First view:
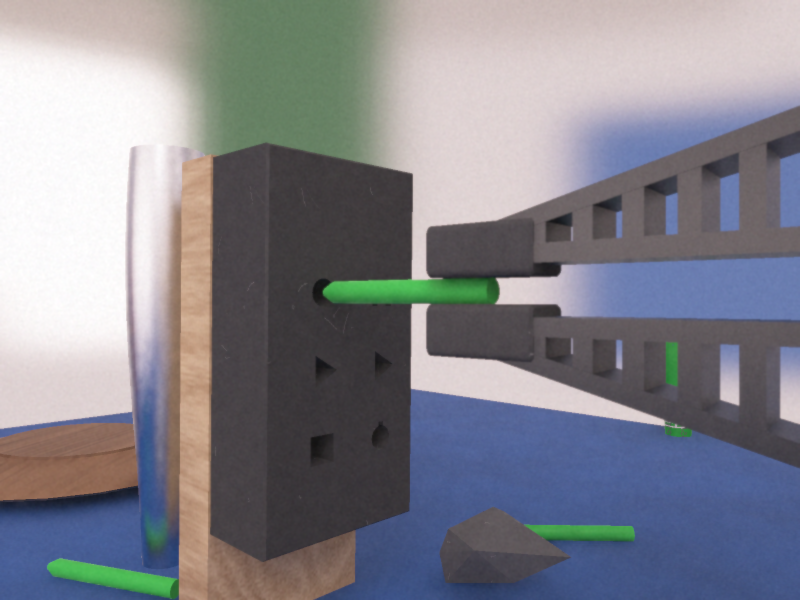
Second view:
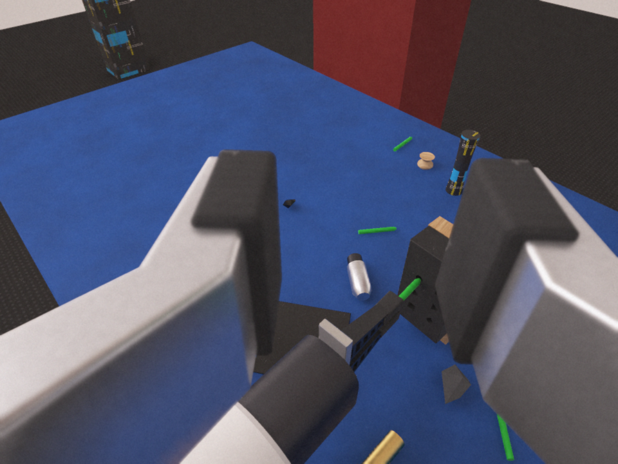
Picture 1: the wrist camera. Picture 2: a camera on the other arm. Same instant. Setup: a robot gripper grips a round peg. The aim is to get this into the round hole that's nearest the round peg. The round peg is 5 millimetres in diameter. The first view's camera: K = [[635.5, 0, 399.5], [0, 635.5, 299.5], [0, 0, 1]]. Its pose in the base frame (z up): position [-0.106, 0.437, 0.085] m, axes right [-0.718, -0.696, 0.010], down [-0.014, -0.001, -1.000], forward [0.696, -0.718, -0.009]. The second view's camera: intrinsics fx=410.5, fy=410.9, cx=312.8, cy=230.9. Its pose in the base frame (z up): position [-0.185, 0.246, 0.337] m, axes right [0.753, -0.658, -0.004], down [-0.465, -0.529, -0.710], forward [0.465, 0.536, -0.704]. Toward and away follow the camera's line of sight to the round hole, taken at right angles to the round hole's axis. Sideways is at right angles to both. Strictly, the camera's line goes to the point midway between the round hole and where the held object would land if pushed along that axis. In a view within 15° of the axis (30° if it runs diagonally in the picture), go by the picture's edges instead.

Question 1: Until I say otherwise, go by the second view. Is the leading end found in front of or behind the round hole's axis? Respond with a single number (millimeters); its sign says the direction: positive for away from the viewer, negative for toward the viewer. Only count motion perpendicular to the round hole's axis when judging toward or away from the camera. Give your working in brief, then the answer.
The second view: leading end at (419, 279), round hole at (419, 278)
The first view: leading end at (326, 292), round hole at (323, 292)
Let g be the gap along the axis, d the offset away from the second view's camera, and s the offset downward in the second view
s ≈ 0.6 mm
In the second view it looks 0.1 mm out along the axis: 0.81 g + 0.58 d = 0.1
In the first view it looks 0.0 mm across the axis (down is positive): 0.93 d + 0.36 s = 0.0
Solving: g = 0.3 mm, d = -0.2 mm
So: -0.2

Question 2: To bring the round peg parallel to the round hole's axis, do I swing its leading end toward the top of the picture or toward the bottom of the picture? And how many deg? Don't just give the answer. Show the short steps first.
Leading end at (419, 279)
20 mm back along its center line: (404, 294)
If it were straight, that would be at (402, 293)
The difference has a component of 2.3 px toward the bottom of the picture
At about 1.37 px/mm, that's 2.3 / 1.37 = 1.7 mm
Its back end leans asin(1.7 / 20) = 5° that way, so its leading end points toward the top of the picture
So: 5° down

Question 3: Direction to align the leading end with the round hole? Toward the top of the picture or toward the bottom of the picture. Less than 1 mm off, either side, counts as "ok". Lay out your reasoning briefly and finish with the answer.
Leading end at (419, 279), round hole at (419, 278)
Gap along the axis ≈ 0.3 mm
Pushed straight in, it lands at (419, 279)
Its miss has a component of 0.7 px toward the bottom of the picture
Scale that way ≈ 1.32 px/mm
Offset = 0.7 / 1.32 = 0.5 mm
So: ok

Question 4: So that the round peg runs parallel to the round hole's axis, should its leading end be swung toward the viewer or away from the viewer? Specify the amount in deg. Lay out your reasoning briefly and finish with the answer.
Leading end at (419, 279)
20 mm back along its center line: (404, 294)
If it were straight, that would be at (402, 293)
The difference has a component of 0.7 px toward the viewer
At about 0.72 px/mm, that's 0.7 / 0.72 = 1.0 mm
Its back end leans asin(1.0 / 20) = 3° that way, so its leading end points away from the viewer
So: 3° toward
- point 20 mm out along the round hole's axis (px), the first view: (383, 293)
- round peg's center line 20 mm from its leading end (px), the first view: (392, 291)
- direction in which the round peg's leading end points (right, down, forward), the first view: [-0.78, 0.00, 0.62]
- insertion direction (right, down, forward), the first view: [-0.72, -0.01, 0.70]
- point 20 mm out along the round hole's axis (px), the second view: (402, 292)
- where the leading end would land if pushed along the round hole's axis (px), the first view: (325, 292)

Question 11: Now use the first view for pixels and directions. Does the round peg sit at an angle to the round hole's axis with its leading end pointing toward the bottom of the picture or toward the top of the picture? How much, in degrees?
1° down
